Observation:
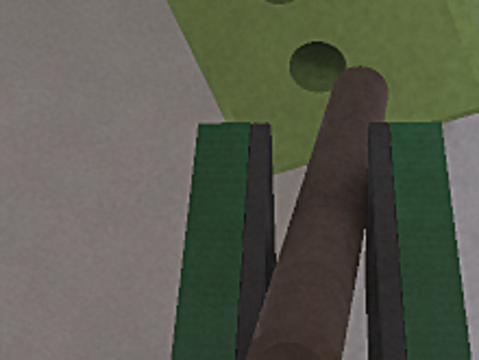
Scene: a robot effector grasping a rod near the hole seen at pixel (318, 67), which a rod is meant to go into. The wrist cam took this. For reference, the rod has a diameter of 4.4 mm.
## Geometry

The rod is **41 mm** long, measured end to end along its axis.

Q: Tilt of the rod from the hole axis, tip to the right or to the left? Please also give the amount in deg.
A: Right, 4.1 degrees
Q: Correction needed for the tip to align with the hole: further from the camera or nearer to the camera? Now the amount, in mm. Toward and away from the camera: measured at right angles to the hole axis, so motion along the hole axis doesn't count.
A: Further, 0.7 mm
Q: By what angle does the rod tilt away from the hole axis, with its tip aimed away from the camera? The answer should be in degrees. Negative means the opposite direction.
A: 10.2
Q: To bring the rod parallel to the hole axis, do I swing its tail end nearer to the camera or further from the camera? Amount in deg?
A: Further, 10.2 degrees
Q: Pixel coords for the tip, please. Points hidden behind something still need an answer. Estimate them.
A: [361, 90]
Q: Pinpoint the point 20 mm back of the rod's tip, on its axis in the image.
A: [335, 194]
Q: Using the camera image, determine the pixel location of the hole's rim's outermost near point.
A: [319, 41]
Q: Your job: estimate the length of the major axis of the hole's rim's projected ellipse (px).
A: 58 px
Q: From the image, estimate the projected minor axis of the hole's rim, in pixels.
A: 51 px
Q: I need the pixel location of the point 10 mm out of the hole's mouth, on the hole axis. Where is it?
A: [310, 131]
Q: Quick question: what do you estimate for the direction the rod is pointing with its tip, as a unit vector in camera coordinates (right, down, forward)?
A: [0.11, -0.28, 0.95]
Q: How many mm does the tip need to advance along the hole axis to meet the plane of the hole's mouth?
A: 4.5 mm
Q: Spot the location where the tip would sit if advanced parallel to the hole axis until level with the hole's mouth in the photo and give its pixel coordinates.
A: [362, 63]
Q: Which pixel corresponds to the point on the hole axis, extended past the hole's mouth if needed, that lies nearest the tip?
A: [314, 94]
